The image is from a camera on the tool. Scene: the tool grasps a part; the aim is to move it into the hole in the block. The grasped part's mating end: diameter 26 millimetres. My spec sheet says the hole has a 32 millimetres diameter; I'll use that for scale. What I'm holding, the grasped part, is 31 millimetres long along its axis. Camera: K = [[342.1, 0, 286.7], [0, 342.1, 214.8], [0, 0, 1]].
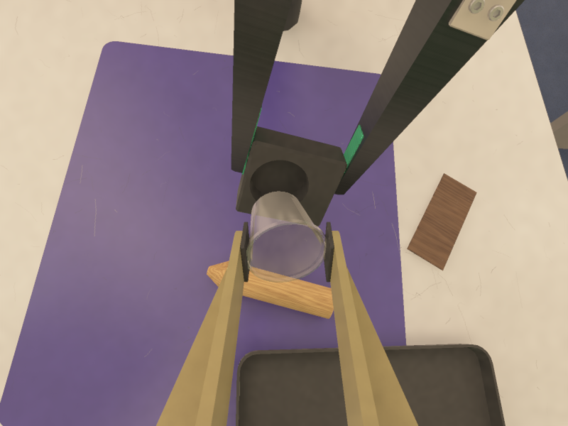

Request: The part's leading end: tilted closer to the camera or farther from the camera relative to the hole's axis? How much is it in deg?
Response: closer, 1°

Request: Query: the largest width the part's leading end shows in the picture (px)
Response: 50 px

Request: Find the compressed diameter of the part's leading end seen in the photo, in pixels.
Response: 38 px

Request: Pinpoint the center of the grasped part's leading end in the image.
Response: (276, 211)

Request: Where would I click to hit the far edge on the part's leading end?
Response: (277, 230)

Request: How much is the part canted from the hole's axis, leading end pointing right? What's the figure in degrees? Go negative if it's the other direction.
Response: -7

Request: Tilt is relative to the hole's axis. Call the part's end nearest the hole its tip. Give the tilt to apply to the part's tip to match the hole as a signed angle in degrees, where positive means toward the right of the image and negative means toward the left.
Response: +7°

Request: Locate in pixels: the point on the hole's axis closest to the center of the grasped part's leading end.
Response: (280, 201)

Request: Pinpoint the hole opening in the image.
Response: (279, 186)

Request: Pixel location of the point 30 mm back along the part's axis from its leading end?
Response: (286, 252)

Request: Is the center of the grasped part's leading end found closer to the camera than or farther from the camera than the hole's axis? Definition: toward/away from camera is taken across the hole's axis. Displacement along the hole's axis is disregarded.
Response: farther

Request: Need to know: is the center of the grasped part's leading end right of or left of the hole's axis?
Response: left

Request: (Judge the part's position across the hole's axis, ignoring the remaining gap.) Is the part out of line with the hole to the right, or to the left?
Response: left

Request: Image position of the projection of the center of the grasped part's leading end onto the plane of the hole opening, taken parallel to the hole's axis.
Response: (275, 196)

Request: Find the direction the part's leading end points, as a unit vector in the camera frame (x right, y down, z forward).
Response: [-0.18, -0.62, 0.76]

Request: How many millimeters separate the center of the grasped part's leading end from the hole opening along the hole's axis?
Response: 13.6 mm
